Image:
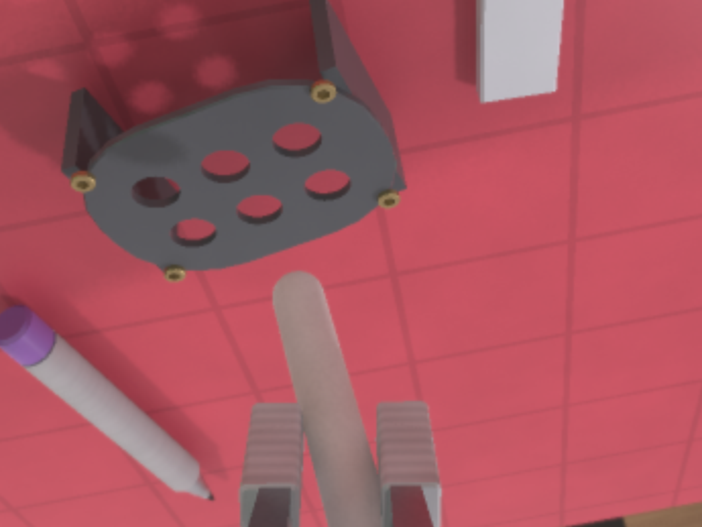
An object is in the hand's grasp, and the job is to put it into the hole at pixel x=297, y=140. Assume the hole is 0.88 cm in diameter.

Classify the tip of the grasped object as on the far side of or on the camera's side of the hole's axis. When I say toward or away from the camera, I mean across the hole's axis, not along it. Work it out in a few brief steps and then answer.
Tip at (292, 276), hole at (297, 140)
Gap along the axis ≈ 20.4 mm
Pushed straight in, it lands at (284, 184)
Its miss has a component of 41.8 px away from the camera
Scale that way ≈ 3.69 px/mm
Offset = 41.8 / 3.69 = 11.3 mm
=> far side
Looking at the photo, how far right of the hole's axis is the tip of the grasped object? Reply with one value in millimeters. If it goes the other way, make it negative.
-3.1
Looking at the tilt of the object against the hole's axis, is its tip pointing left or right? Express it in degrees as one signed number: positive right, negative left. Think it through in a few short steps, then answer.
Tip at (292, 276)
30 mm back along its center line: (337, 442)
If it were straight, that would be at (308, 448)
The difference has a component of 29.8 px right
At about 6.88 px/mm, that's 29.8 / 6.88 = 4.3 mm
Its back end leans asin(4.3 / 30) = 8° that way, so its tip points left
=> -8
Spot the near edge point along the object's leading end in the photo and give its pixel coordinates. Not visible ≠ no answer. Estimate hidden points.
(291, 269)
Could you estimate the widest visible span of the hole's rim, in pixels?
50
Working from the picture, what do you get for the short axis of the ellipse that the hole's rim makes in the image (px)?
34
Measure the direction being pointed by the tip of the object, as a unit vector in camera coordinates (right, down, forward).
[-0.26, -0.68, 0.69]
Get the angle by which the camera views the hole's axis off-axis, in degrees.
47
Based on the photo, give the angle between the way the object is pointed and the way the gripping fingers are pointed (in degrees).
32
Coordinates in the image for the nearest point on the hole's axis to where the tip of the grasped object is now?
(307, 233)
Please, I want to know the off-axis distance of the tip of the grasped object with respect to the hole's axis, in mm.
11.7
